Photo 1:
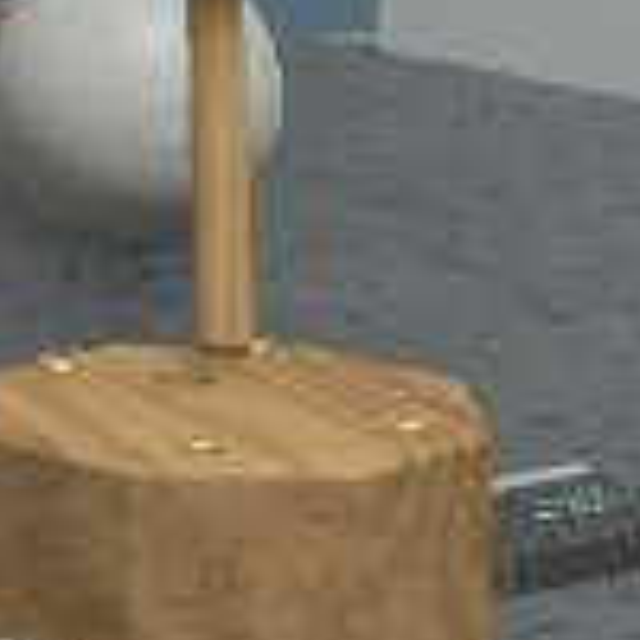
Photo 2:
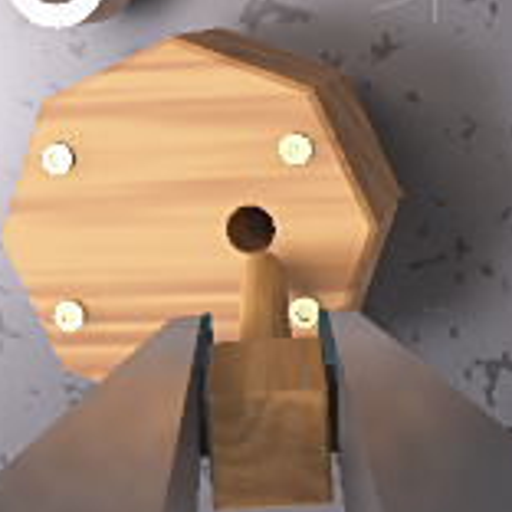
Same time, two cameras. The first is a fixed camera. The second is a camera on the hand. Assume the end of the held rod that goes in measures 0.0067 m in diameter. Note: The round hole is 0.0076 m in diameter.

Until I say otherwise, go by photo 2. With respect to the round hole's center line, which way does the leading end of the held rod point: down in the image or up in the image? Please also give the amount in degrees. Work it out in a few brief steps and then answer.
Leading end at (263, 272)
50 mm back along its center line: (267, 378)
If it were straight, that would be at (179, 357)
The difference has a component of 18.3 px down in the image
At about 8.41 px/mm, that's 18.3 / 8.41 = 2.2 mm
Its back end leans asin(2.2 / 50) = 3° that way, so its leading end points up in the image
Answer: 3 deg up

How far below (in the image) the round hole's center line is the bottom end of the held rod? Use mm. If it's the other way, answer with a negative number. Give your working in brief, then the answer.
Leading end at (263, 272), round hole at (250, 229)
Gap along the axis ≈ 2.2 mm
Pushed straight in, it lands at (266, 269)
Its miss has a component of 39.2 px down in the image
Scale that way ≈ 6.55 px/mm
Offset = 39.2 / 6.55 = 6.0 mm
Answer: 6.0

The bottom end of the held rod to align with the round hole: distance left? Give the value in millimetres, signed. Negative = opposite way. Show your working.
Leading end at (263, 272), round hole at (250, 229)
Gap along the axis ≈ 2.2 mm
Pushed straight in, it lands at (266, 269)
Its miss has a component of 15.7 px right
Scale that way ≈ 6.53 px/mm
Offset = 15.7 / 6.53 = 2.4 mm
Answer: 2.4

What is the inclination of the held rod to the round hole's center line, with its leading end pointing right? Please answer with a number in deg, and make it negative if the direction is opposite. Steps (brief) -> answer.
Leading end at (263, 272)
50 mm back along its center line: (267, 378)
If it were straight, that would be at (179, 357)
The difference has a component of 85.5 px right
At about 8.44 px/mm, that's 85.5 / 8.44 = 10.1 mm
Its back end leans asin(10.1 / 50) = 12° that way, so its leading end points left
Answer: -12
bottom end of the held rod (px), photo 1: (224, 351)
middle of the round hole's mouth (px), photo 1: (183, 379)
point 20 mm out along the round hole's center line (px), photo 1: (184, 200)
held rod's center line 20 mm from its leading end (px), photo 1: (219, 172)
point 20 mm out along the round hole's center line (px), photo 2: (220, 254)
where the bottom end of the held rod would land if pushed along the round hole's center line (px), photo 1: (224, 370)
